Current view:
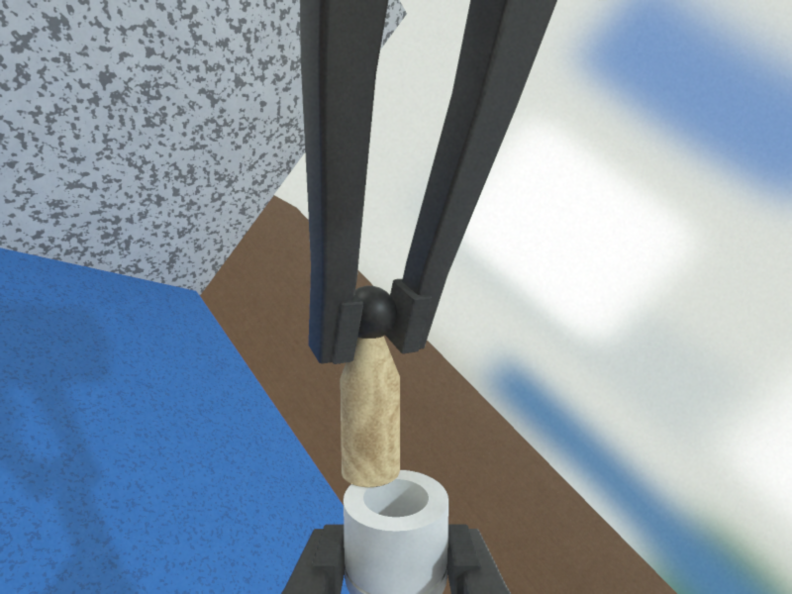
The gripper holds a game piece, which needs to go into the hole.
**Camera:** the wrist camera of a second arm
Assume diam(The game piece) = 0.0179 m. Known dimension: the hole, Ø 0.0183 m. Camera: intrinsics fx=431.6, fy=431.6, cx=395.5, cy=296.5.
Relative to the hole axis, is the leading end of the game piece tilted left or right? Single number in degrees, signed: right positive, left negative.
0.0
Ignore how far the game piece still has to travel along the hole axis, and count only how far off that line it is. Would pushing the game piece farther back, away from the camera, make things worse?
Yes
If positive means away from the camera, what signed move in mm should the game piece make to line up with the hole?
-13.1 mm
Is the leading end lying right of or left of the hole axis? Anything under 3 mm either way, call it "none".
Left
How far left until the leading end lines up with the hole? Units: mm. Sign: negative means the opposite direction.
-7.3
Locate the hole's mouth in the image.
(396, 496)
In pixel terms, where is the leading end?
(370, 472)
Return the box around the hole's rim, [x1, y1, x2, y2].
[363, 479, 428, 516]
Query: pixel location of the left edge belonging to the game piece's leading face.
(343, 472)
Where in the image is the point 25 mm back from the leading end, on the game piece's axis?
(370, 394)
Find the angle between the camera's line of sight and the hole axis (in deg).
58.3
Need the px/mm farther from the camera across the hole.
2.1
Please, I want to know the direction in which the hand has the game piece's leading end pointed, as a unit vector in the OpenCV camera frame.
[0.00, 0.99, 0.12]
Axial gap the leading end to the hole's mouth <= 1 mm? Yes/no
Yes
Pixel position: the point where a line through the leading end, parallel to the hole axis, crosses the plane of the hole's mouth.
(370, 472)
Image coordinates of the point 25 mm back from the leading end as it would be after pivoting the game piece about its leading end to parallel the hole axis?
(370, 394)
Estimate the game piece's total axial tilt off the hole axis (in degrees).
0.0
